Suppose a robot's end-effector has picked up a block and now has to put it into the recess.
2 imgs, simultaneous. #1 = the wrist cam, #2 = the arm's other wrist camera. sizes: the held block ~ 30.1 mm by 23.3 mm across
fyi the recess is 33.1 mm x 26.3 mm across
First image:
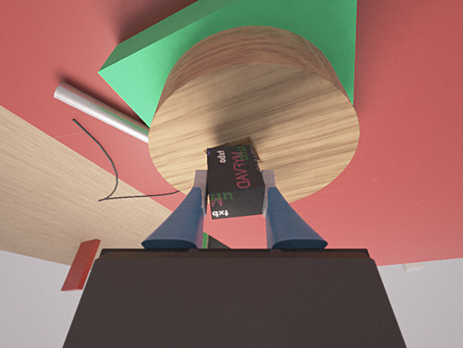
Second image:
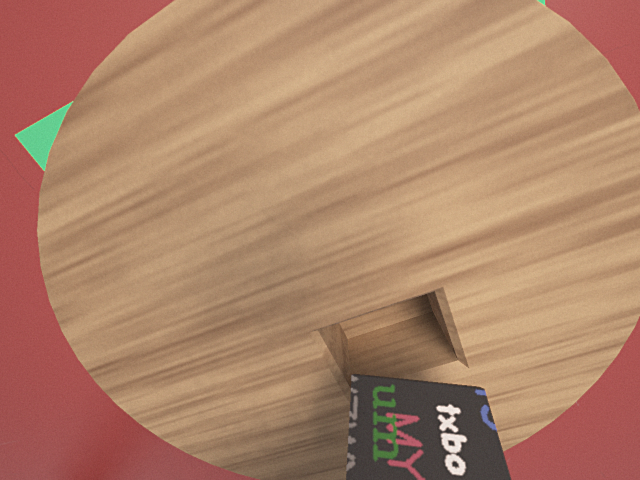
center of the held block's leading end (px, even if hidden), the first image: (229, 159)
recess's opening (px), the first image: (234, 156)
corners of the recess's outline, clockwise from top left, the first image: (206, 151), (249, 138), (260, 161), (222, 171)
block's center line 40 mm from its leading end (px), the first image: (236, 202)
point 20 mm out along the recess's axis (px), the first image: (234, 177)
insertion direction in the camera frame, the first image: [0.00, -0.81, 0.59]
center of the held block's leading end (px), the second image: (409, 400)
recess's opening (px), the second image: (391, 351)
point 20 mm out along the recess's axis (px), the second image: (408, 420)
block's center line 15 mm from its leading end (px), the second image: (415, 471)
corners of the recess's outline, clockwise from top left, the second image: (317, 335), (437, 295), (460, 365), (352, 396)
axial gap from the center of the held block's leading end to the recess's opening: 10 mm
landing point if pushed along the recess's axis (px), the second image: (400, 370)
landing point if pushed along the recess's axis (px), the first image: (229, 149)
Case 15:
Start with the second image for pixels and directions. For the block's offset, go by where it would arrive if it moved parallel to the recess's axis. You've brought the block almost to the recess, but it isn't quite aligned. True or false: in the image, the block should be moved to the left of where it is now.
True
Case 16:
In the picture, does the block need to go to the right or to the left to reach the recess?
It needs to go to the left.
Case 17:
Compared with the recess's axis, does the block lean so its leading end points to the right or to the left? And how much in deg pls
right, 10 degrees
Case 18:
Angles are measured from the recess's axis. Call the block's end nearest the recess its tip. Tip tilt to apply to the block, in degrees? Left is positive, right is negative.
+10°
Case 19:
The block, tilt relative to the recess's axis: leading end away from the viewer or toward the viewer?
toward
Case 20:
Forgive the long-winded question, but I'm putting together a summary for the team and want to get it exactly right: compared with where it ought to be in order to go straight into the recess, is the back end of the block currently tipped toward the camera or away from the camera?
Away
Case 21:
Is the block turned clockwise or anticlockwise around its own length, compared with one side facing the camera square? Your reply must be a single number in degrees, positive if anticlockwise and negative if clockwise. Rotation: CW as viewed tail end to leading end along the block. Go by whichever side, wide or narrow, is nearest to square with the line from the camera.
-10
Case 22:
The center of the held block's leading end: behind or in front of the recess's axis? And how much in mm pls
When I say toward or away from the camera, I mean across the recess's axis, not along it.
behind, 8 mm
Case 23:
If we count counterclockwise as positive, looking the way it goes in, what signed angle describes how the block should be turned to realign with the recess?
23°
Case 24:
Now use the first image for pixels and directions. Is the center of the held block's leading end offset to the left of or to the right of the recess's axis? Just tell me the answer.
left
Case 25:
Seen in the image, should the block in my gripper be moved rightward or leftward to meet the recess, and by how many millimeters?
Rightward, 3 mm
